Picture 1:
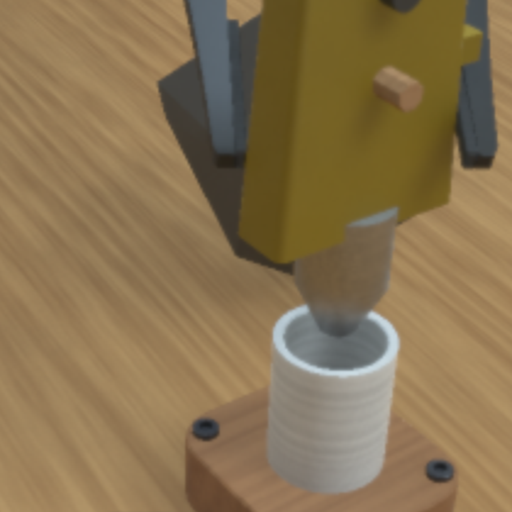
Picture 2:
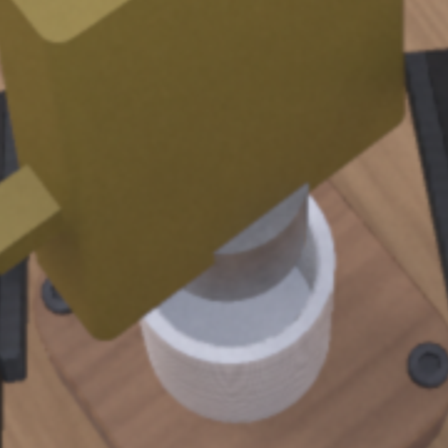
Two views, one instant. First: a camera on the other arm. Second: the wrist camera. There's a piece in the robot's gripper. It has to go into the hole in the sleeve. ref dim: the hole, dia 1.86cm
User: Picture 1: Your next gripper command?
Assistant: It's lined up and straight, so guide it straight in.
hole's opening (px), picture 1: [335, 337]
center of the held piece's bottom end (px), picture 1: [337, 326]
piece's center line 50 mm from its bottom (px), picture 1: [362, 56]
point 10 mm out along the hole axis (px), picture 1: [340, 290]
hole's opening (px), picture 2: [231, 260]
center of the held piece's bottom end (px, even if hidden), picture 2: [231, 252]
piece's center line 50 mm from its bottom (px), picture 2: [213, 64]
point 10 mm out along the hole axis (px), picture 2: [228, 230]
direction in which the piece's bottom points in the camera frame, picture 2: [0.00, 0.49, 0.87]
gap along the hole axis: 3 mm
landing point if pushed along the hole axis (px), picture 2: [231, 260]
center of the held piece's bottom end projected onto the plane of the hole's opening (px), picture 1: [335, 337]

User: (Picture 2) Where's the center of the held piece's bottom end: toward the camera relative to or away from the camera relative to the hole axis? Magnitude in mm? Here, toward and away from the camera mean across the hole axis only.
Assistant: 0 mm
